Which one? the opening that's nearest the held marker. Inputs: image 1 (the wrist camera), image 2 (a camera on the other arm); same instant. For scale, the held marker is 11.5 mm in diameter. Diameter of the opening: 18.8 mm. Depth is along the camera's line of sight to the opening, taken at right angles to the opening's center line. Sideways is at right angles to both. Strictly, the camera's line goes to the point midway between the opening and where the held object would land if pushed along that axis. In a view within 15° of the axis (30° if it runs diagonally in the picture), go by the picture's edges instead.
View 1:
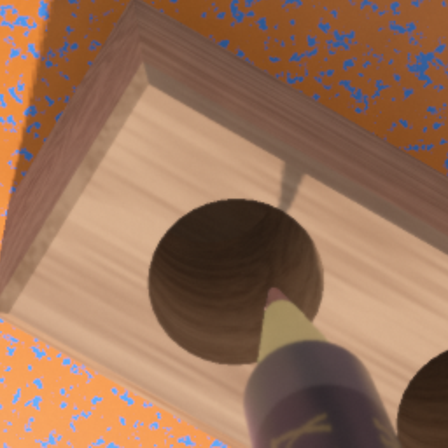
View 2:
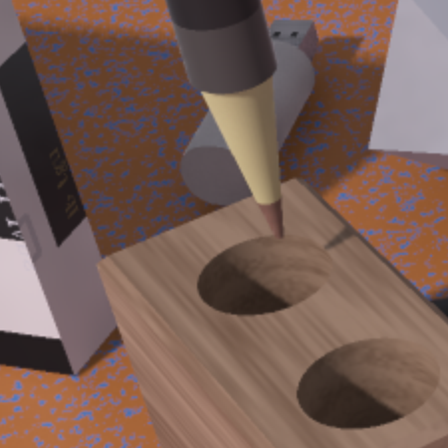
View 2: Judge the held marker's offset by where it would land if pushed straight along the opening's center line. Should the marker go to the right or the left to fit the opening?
It should go to the left.
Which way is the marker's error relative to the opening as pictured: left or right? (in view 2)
Right
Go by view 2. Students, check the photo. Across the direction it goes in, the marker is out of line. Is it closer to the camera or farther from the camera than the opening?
Closer
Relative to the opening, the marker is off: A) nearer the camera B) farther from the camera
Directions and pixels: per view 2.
A
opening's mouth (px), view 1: x=235, y=282
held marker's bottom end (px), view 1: x=273, y=292
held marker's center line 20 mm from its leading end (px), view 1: x=299, y=369
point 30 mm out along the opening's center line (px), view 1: x=265, y=397
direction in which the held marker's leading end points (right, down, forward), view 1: [0.03, -0.19, 0.98]
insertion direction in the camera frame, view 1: [0.03, -0.19, 0.98]
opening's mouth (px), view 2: x=265, y=274
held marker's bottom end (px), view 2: x=279, y=236
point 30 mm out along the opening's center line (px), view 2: x=212, y=92
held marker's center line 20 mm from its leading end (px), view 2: x=245, y=115
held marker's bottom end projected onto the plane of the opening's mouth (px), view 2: x=290, y=273
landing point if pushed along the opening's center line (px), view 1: x=267, y=271
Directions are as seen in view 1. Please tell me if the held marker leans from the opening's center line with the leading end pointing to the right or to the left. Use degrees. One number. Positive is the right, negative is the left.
0
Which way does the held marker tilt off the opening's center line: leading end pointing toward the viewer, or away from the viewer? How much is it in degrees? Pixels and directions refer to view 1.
0°
